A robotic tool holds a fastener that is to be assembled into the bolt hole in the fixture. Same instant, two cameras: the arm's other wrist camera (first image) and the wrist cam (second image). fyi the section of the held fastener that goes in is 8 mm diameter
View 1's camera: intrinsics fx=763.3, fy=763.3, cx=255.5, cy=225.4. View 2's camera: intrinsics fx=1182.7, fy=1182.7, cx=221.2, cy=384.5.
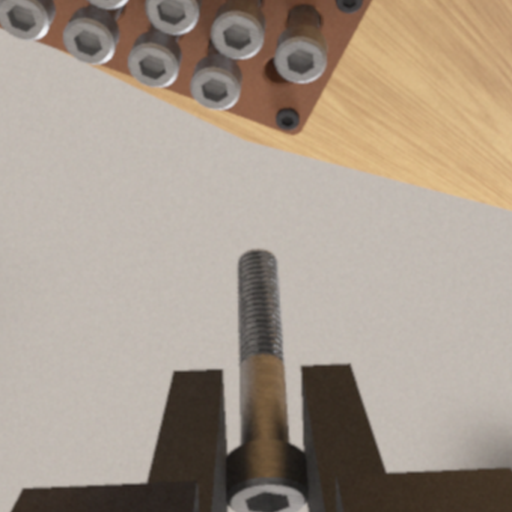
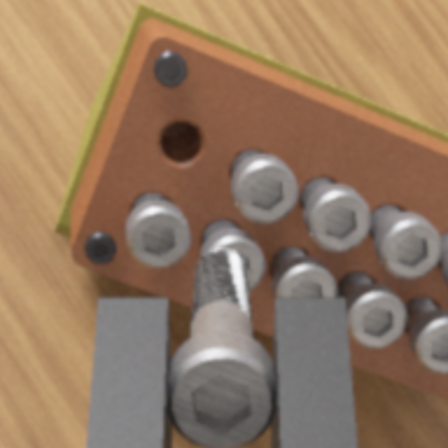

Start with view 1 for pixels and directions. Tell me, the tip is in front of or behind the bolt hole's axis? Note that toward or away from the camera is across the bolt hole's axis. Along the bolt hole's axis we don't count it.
in front
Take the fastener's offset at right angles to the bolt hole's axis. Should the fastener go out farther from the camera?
Yes
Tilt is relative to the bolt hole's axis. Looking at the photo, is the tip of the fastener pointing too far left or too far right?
It's pointing too far left.
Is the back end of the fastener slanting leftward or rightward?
It slants rightward.
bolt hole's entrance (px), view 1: (279, 71)
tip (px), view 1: (257, 262)
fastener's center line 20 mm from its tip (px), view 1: (260, 344)
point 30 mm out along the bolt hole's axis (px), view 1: (272, 138)
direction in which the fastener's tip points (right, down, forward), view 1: [-0.03, -0.69, 0.73]
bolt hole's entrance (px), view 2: (181, 143)
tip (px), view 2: (221, 272)
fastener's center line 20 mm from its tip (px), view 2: (221, 316)
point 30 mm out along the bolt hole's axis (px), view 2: (195, 175)
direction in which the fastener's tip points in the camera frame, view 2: [0.00, -0.38, 0.92]
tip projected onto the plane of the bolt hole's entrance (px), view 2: (179, 164)
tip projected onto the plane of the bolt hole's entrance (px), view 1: (281, 57)
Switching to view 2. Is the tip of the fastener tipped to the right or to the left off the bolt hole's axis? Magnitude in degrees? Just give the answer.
right, 7°
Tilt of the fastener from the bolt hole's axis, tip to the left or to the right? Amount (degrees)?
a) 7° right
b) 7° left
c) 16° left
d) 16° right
a
